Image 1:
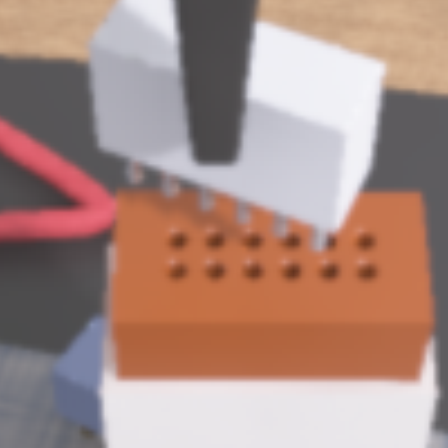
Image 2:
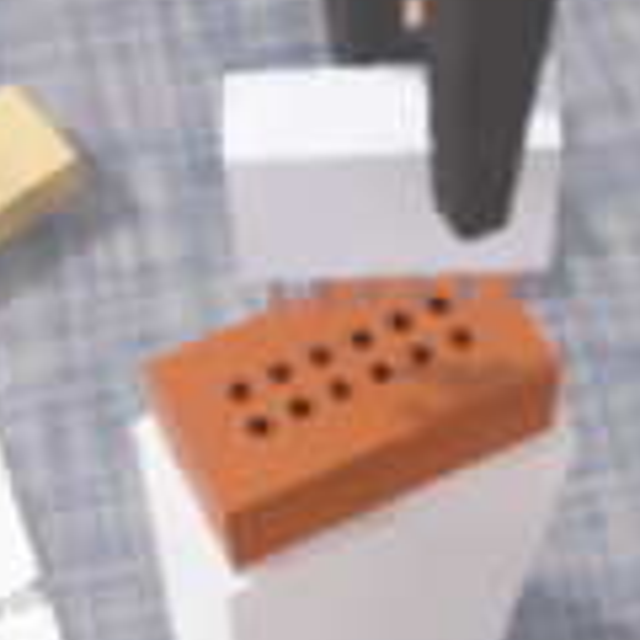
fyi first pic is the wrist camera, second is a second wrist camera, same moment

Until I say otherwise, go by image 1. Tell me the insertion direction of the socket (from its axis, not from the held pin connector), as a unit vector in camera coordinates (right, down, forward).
[0.00, 0.46, 0.89]
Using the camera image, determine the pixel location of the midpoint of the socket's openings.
(271, 254)
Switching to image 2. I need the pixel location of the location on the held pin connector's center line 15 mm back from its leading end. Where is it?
(392, 191)
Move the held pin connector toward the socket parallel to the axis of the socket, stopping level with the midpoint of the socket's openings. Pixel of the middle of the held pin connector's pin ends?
(393, 343)
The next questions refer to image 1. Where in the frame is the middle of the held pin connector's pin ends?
(232, 196)
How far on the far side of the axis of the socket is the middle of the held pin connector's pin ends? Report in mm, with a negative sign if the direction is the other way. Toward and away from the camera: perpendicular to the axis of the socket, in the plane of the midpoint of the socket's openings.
-0.4
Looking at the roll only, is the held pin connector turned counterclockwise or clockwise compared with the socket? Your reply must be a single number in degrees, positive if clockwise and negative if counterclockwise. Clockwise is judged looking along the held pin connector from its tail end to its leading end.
25
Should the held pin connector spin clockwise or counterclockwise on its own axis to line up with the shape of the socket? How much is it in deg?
25 degrees counterclockwise
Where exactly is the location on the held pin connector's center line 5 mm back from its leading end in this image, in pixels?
(233, 172)
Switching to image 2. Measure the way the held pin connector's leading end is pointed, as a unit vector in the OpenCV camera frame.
[0.00, 0.43, 0.90]
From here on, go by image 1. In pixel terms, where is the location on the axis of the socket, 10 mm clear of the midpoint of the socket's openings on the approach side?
(273, 208)
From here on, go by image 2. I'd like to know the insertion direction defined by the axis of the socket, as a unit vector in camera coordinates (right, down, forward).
[-0.02, 0.40, 0.92]
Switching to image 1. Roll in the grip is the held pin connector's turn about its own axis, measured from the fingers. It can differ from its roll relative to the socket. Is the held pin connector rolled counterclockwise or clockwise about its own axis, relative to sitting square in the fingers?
clockwise
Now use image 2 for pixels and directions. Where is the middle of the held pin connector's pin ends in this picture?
(394, 280)
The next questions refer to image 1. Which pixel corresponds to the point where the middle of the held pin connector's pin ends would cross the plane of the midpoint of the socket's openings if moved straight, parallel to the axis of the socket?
(231, 255)
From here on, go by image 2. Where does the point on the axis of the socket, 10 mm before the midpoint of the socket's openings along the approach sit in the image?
(350, 313)
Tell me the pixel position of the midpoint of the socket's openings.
(352, 362)
